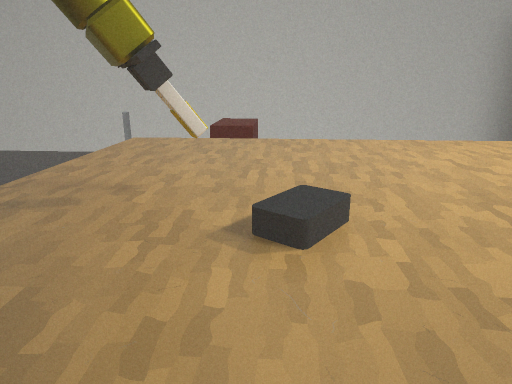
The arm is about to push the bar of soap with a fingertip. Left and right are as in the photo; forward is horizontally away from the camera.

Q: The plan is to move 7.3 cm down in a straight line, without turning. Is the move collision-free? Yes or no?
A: No
